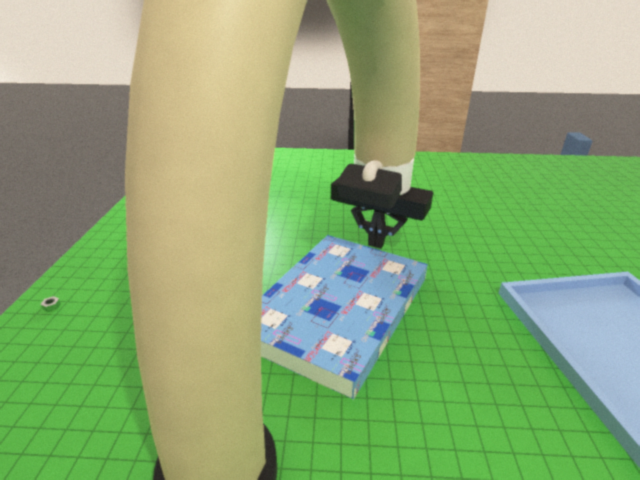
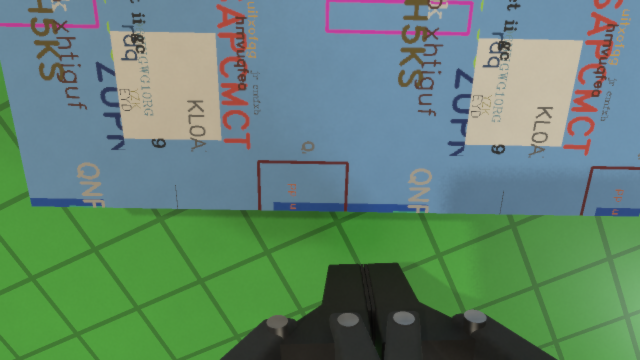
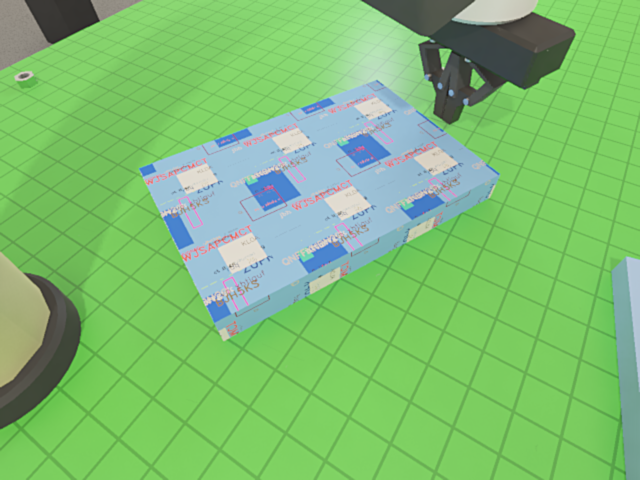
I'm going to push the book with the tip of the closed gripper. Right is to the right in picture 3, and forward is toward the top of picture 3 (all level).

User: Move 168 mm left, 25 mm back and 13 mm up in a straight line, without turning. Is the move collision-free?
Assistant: No
